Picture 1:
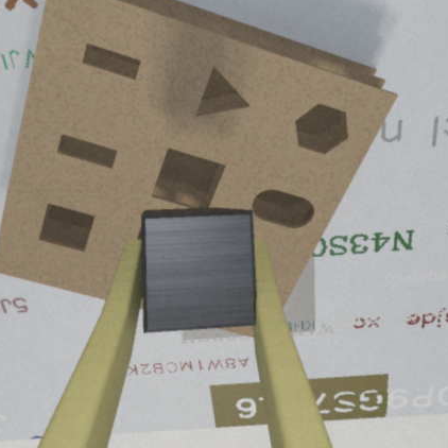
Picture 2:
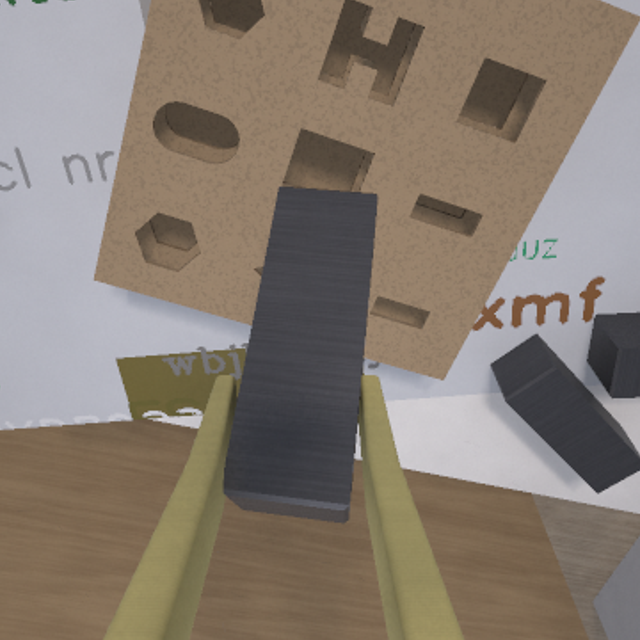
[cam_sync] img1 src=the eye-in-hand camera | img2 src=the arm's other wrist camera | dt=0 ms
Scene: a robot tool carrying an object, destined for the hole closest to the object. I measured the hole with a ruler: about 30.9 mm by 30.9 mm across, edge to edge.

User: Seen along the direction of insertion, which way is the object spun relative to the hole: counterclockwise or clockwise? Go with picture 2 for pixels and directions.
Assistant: It's spun counterclockwise.
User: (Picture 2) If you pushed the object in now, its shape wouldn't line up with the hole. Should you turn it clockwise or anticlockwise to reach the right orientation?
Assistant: Turn it clockwise.
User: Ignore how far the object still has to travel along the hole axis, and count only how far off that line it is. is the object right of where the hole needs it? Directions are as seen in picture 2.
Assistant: yes
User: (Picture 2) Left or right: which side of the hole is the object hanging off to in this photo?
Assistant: right
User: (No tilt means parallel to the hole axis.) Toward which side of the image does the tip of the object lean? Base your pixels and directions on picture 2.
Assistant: Right
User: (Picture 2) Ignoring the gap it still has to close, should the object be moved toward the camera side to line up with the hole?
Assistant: No
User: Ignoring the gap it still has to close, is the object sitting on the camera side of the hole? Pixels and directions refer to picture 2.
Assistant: Yes
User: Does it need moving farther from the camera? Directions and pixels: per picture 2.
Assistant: Yes.
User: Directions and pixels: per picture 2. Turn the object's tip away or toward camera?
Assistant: away
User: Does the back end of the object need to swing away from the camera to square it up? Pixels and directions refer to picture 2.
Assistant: No
